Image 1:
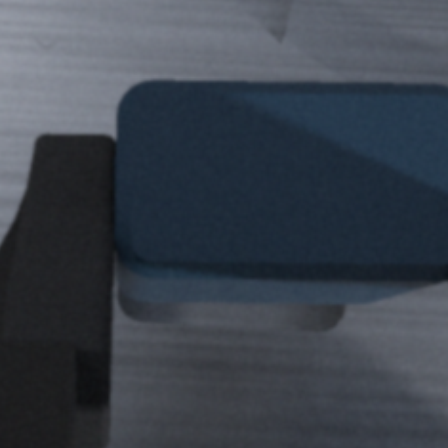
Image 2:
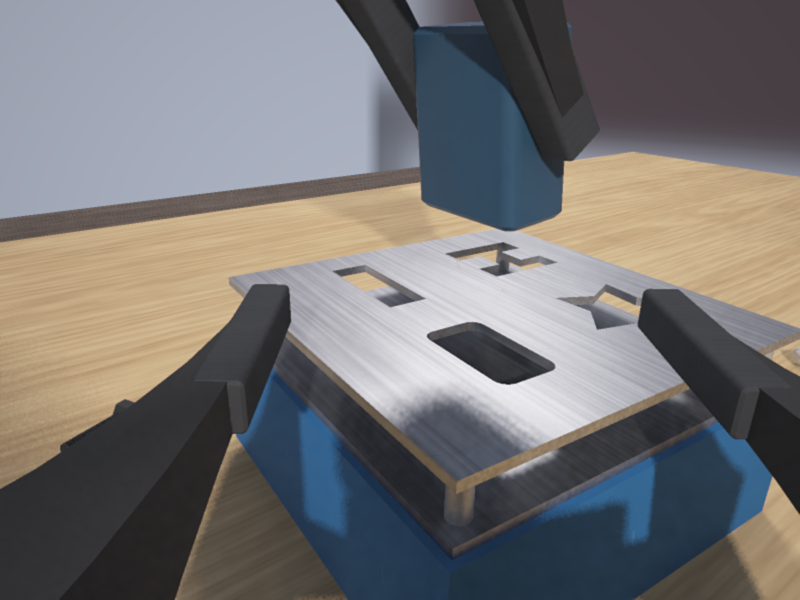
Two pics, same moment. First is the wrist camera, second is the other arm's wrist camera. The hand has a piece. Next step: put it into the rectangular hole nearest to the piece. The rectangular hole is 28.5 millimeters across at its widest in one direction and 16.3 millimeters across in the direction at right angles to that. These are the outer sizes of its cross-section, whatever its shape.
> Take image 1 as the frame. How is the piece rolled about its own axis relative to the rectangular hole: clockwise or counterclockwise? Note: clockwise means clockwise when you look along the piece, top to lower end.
Counterclockwise

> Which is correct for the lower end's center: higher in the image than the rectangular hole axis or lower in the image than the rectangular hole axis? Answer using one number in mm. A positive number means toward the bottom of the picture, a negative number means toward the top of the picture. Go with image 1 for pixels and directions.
2.3

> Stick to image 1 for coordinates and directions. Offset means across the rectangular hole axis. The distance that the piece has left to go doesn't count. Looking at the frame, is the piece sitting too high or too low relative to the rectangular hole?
Too low

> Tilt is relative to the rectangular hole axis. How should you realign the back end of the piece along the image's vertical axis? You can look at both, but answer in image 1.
Tilt it up

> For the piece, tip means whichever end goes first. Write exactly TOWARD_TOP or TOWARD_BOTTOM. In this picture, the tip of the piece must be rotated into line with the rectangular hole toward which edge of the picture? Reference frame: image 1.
TOWARD_BOTTOM
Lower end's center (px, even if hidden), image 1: (251, 227)
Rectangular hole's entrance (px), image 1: (232, 261)
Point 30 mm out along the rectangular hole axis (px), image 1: (256, 208)
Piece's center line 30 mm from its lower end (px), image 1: (290, 185)
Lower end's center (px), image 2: (487, 210)
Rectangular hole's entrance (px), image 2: (488, 350)
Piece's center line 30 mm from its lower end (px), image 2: (488, 48)
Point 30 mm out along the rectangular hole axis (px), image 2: (498, 217)
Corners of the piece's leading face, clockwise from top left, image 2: (423, 204), (470, 191), (558, 216), (509, 233)
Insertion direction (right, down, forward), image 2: [-0.02, 0.93, 0.38]
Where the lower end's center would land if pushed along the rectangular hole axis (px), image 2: (477, 351)
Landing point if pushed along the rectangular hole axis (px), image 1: (226, 280)
